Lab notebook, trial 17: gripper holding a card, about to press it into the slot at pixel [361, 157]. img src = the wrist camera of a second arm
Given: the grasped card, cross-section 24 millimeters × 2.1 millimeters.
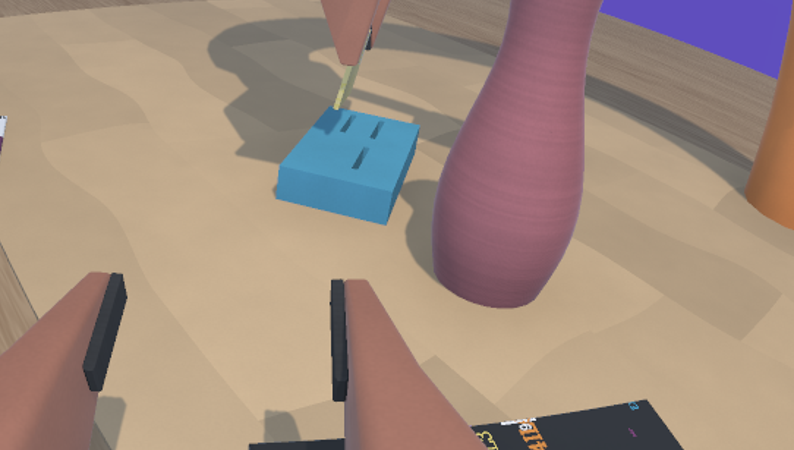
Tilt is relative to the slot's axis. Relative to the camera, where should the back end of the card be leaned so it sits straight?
Away from the camera
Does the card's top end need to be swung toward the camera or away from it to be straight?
The top end needs to be swung away from the camera.
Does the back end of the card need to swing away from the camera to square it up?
Yes
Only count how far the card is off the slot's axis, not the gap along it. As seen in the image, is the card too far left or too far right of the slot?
Too far left
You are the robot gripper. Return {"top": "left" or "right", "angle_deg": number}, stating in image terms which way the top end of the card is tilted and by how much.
{"top": "right", "angle_deg": 10}
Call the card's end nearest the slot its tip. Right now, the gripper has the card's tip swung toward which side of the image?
Left
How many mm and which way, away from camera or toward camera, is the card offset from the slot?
23.1 mm away from the camera.
